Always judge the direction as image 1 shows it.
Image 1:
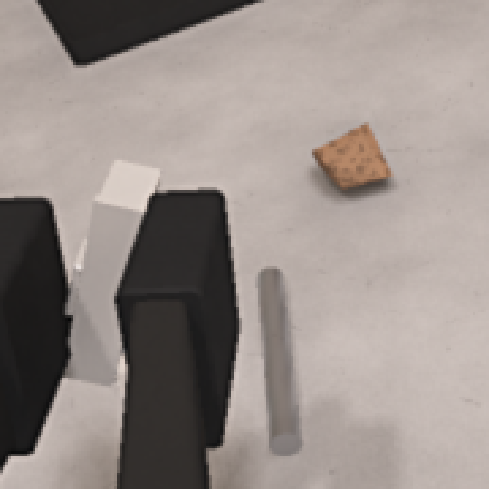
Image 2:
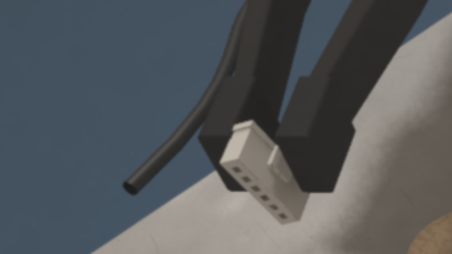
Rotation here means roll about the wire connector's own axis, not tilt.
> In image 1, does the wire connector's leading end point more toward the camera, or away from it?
Away

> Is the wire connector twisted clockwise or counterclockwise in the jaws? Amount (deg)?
Clockwise, 18 deg
